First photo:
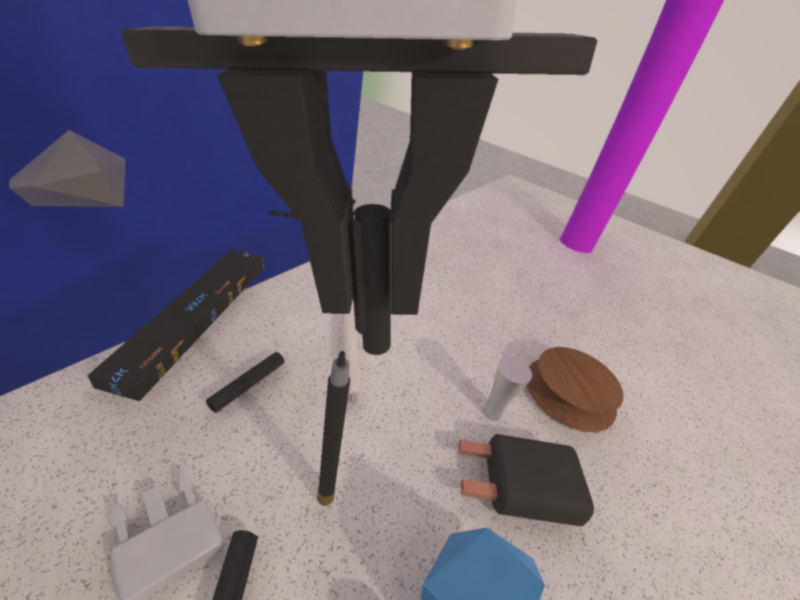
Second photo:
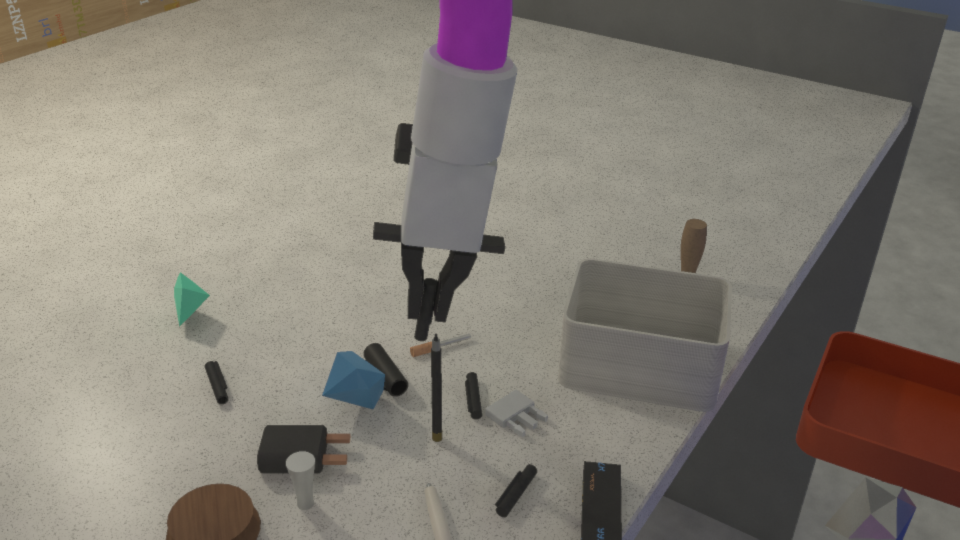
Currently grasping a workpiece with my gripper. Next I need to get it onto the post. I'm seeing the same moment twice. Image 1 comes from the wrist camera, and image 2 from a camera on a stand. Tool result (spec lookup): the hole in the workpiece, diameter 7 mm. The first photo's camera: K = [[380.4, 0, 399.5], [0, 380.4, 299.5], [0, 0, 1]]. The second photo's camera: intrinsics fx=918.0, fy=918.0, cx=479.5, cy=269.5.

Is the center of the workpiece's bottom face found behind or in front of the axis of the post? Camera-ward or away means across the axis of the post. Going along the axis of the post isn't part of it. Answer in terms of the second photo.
In front

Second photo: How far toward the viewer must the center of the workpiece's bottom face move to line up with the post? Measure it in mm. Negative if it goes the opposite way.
-4.6

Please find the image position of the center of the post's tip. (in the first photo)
(342, 353)

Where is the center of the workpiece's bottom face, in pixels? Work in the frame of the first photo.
(376, 345)

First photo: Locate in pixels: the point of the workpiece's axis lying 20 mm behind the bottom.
(375, 297)

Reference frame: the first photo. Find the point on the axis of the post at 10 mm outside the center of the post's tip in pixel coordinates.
(344, 330)

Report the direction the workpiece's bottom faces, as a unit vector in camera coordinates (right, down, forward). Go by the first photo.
[-0.01, 0.79, 0.61]

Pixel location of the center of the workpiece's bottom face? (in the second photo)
(420, 337)

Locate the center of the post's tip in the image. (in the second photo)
(435, 334)

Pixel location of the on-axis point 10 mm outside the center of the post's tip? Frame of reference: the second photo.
(435, 322)

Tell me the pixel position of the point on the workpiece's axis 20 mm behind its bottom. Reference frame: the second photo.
(424, 314)

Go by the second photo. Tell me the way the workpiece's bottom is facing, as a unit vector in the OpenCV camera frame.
[-0.17, 0.83, 0.53]

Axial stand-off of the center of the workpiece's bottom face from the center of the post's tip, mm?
0.8 mm

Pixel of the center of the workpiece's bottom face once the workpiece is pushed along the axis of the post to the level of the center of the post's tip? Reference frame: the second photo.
(420, 338)

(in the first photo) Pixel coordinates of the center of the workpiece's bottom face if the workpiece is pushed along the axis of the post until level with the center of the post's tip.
(376, 347)

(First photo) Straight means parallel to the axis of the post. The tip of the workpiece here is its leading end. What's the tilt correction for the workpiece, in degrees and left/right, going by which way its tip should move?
9.1° left

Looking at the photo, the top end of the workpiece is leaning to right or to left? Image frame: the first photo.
left
